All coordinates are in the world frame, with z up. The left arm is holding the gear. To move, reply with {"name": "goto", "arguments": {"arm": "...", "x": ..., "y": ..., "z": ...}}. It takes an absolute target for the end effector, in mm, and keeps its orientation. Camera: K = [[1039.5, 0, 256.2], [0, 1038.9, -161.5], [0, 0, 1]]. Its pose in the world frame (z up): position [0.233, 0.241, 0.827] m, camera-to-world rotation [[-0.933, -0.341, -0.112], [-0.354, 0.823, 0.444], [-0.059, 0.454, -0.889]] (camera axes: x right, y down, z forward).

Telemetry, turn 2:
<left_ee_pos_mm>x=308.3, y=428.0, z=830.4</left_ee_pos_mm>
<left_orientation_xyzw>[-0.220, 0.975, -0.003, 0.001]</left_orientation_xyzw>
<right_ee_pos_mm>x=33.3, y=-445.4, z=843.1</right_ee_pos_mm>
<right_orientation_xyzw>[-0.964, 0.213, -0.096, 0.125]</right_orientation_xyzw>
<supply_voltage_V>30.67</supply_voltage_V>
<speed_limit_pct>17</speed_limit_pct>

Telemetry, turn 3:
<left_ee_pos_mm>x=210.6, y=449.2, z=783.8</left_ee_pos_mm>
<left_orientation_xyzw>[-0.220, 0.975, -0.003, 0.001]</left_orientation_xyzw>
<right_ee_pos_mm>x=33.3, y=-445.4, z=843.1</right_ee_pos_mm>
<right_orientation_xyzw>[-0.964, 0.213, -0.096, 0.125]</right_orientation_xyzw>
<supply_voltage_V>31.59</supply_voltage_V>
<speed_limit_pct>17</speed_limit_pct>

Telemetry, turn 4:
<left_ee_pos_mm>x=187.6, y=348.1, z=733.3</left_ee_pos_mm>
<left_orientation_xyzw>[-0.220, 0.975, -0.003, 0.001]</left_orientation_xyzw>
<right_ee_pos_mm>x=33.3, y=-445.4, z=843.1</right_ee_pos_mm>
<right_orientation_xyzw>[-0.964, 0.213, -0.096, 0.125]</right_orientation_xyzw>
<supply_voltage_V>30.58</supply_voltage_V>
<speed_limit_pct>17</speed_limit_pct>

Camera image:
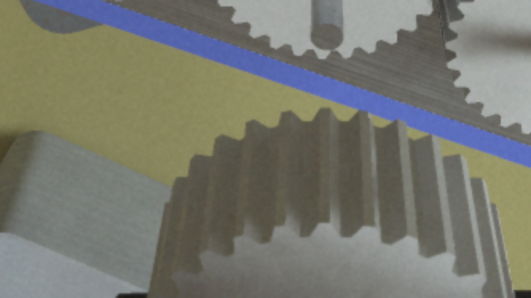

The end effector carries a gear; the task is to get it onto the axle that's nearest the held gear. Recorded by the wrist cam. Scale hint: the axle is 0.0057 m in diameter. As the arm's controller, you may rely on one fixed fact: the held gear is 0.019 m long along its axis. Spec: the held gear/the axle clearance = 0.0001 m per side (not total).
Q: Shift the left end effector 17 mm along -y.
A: {"name": "goto", "arguments": {"arm": "left", "x": 187.6, "y": 331.1, "z": 733.3}}
